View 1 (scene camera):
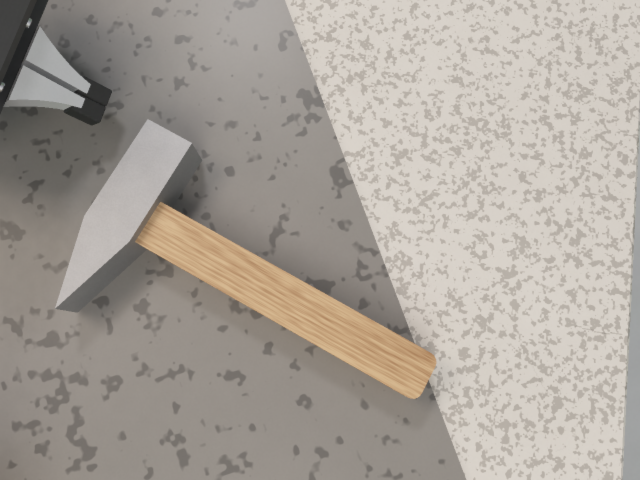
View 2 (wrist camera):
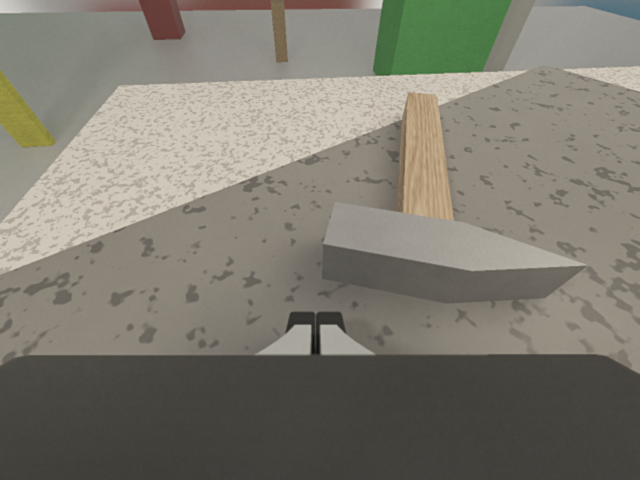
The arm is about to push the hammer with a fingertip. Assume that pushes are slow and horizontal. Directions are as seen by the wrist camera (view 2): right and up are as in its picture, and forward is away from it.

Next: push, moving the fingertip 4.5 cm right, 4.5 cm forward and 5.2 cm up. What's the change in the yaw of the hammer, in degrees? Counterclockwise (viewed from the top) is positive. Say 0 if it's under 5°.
-47

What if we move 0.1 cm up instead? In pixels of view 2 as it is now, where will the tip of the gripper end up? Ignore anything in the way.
(315, 326)

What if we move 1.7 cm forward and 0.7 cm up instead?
(316, 301)
